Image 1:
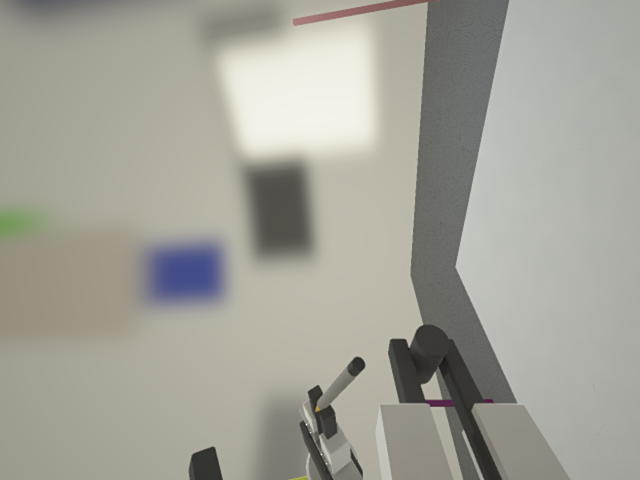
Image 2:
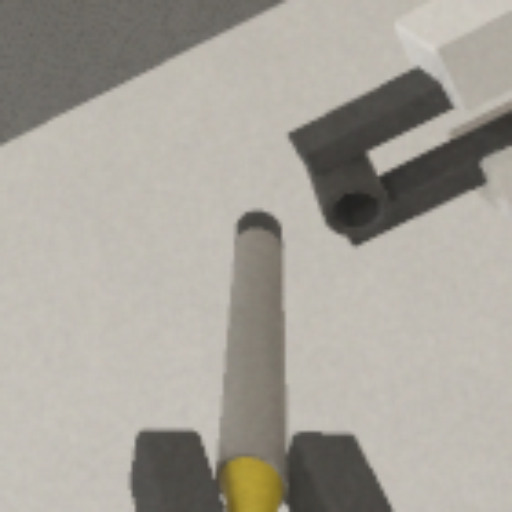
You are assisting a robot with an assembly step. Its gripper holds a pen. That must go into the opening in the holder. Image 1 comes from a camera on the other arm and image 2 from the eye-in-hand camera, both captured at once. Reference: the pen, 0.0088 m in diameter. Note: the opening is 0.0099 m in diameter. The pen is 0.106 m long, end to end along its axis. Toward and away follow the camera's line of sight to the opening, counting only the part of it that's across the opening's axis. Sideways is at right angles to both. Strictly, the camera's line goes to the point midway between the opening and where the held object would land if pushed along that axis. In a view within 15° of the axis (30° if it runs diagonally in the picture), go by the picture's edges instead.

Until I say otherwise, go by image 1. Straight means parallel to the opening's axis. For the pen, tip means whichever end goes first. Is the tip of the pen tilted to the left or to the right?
The tip is tilted to the right.
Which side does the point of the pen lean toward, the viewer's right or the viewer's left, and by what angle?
The viewer's right, 16°
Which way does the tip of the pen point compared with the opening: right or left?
Right
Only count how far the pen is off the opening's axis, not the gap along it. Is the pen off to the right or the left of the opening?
It's off to the left.
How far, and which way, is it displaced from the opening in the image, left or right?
30.6 mm left
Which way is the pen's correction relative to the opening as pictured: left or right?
Right
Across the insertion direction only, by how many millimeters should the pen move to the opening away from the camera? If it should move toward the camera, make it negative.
-4.0 mm
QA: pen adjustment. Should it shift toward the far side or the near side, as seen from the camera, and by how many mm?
Near side, 4.0 mm
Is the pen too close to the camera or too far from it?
Too far
